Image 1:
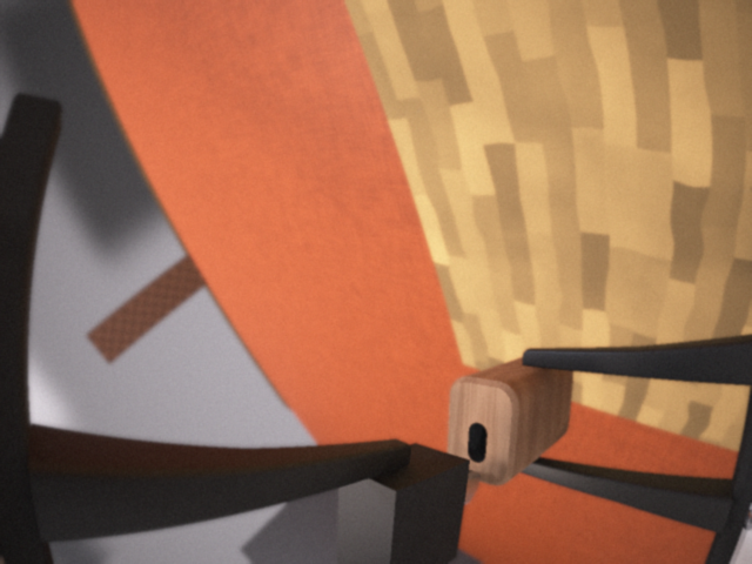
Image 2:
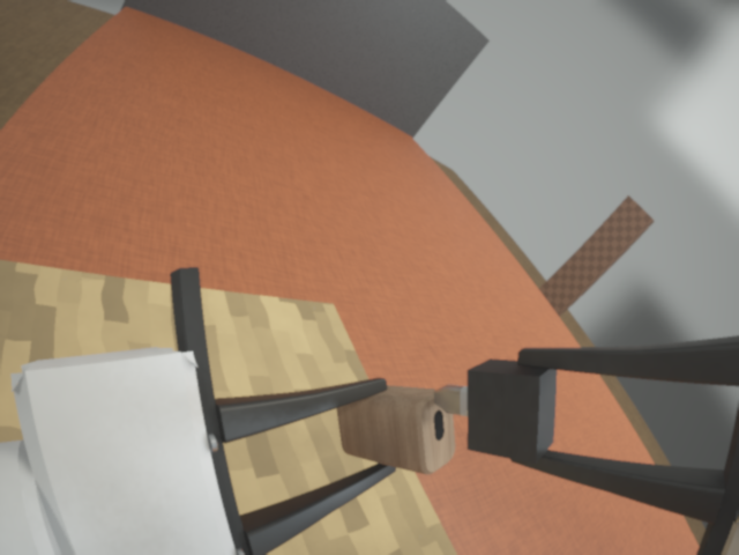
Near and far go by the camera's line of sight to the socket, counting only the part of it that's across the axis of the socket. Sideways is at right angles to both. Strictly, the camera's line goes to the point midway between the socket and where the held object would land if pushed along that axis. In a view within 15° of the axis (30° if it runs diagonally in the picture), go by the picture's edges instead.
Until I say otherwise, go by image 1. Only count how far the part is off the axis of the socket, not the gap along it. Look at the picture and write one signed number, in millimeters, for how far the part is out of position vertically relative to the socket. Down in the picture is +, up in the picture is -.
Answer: +8 mm
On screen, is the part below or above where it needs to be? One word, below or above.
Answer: below
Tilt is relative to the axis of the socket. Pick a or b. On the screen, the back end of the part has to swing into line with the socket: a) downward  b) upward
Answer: a
